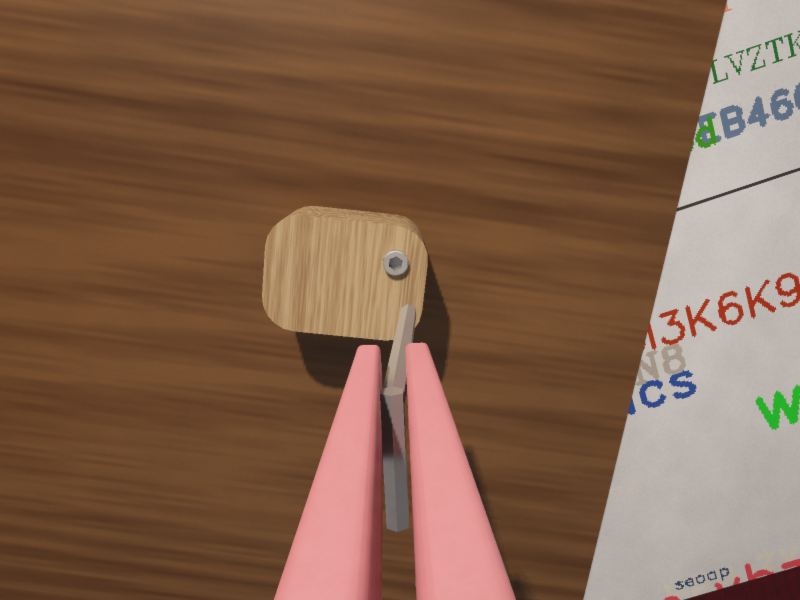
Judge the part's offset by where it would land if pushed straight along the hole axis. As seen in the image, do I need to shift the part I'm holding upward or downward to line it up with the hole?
upward
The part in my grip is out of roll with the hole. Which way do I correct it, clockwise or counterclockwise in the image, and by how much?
Clockwise, by 8°.
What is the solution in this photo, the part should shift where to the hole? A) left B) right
A
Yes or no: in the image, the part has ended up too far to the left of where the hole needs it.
No
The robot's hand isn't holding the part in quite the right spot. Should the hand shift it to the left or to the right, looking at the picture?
It should shift it to the left.
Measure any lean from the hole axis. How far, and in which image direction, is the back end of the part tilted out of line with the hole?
4° to the left
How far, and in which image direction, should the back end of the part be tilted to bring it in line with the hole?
4° to the right
